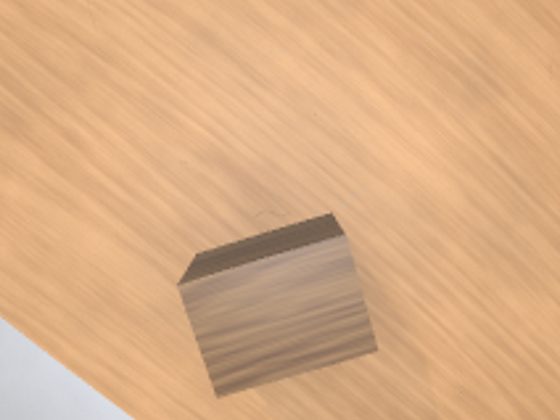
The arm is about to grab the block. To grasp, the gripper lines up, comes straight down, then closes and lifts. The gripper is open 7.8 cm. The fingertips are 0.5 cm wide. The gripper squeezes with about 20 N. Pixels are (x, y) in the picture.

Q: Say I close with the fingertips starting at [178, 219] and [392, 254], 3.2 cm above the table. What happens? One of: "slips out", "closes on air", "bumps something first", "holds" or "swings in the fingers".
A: slips out
